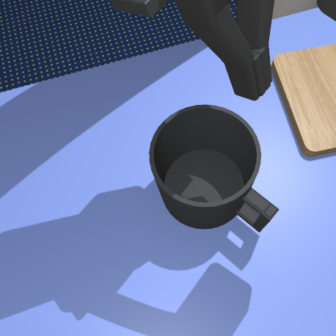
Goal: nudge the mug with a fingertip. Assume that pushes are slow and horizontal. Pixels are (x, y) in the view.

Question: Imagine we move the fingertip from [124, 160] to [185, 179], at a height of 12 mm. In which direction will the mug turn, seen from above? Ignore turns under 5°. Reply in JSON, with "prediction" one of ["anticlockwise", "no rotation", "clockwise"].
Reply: {"prediction": "no rotation"}
